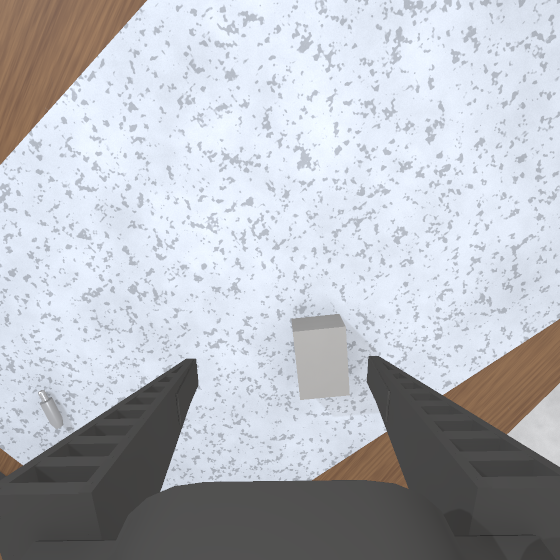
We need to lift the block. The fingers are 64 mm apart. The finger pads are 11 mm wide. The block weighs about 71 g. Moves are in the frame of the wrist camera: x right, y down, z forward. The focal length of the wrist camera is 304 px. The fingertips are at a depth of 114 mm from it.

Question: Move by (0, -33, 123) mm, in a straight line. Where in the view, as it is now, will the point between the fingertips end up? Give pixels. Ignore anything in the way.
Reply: (281, 280)

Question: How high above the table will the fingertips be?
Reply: 28 mm

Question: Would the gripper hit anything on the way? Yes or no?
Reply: No
